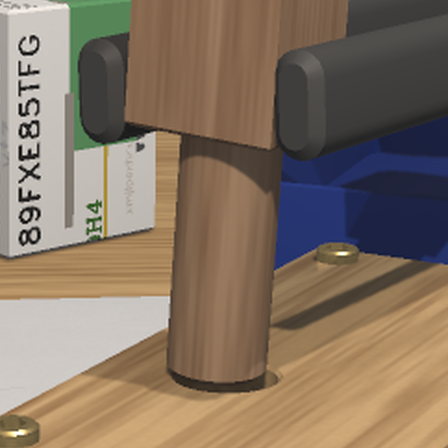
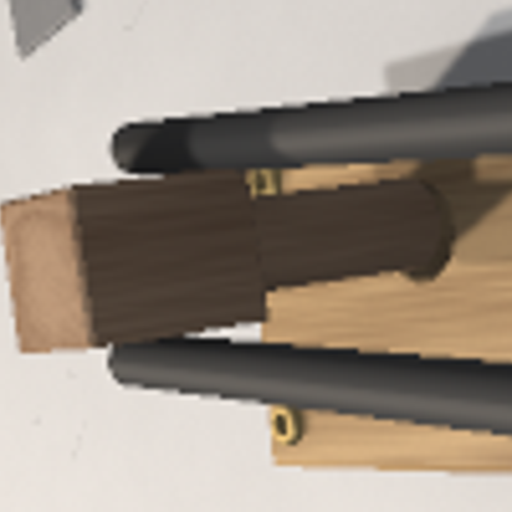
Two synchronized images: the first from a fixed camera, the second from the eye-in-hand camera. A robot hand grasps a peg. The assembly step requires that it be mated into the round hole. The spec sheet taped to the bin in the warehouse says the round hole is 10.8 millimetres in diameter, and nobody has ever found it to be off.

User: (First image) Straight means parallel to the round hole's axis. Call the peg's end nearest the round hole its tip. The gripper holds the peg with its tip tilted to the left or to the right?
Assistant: The tip is tilted to the left.
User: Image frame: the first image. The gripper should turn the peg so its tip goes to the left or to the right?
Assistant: So the tip goes to the right.
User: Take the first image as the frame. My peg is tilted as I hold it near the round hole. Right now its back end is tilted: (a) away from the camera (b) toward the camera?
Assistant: b
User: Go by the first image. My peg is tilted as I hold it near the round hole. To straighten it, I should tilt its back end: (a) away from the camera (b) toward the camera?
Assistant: a
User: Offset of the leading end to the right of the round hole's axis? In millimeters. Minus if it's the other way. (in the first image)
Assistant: -1.1
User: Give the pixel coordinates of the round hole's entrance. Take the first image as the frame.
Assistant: (226, 375)
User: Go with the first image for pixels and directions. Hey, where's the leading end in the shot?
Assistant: (216, 370)
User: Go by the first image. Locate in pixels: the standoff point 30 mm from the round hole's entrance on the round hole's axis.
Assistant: (231, 90)
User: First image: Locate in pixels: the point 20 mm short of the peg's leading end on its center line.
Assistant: (229, 184)
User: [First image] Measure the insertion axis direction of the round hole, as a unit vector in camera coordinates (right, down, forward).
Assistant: [-0.03, 0.98, 0.20]
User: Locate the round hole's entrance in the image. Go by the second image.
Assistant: (419, 232)
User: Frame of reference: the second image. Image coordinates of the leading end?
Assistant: (413, 222)
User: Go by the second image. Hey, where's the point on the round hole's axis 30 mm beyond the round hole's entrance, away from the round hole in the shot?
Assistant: (196, 243)
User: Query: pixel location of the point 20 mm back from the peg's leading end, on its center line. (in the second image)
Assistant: (267, 242)
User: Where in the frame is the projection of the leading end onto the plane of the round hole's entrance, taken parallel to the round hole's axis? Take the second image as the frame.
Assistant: (416, 222)
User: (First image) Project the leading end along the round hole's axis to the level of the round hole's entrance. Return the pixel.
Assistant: (216, 374)
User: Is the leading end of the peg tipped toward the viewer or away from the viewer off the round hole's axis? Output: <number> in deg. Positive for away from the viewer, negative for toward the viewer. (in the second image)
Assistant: -1
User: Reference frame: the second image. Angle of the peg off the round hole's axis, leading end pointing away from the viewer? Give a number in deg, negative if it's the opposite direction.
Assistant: -1
